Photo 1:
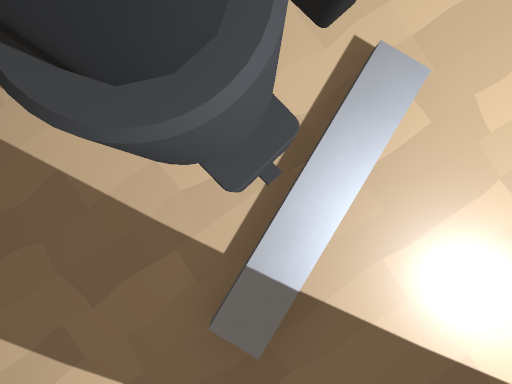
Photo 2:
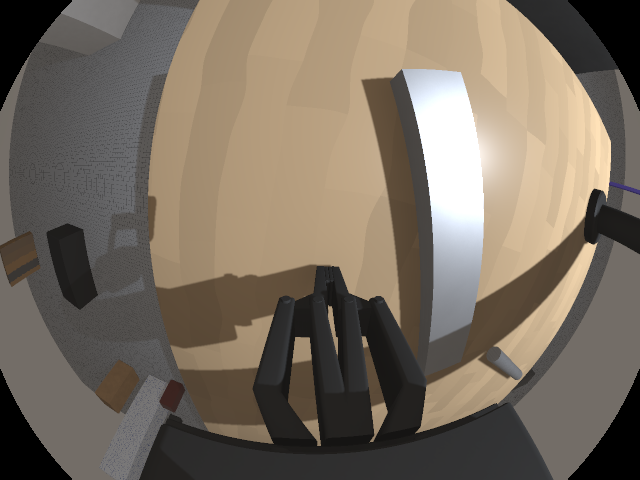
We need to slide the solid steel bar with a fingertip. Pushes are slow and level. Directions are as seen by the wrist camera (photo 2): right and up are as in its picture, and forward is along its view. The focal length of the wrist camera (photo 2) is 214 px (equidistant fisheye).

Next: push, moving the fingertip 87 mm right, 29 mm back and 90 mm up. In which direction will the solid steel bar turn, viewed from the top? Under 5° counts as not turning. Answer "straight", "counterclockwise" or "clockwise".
clockwise
